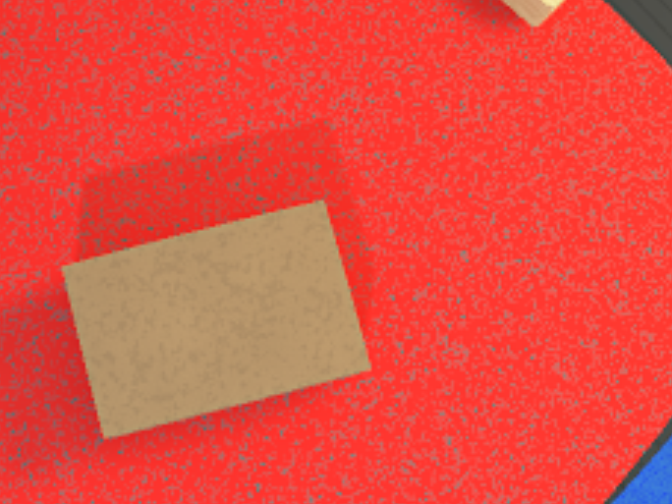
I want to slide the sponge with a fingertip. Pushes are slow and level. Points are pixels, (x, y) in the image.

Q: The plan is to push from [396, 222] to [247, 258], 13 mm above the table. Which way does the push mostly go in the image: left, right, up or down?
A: left

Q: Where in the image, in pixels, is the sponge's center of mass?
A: [215, 321]

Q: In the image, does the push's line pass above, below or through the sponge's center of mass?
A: Above it

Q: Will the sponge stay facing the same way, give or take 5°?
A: No.
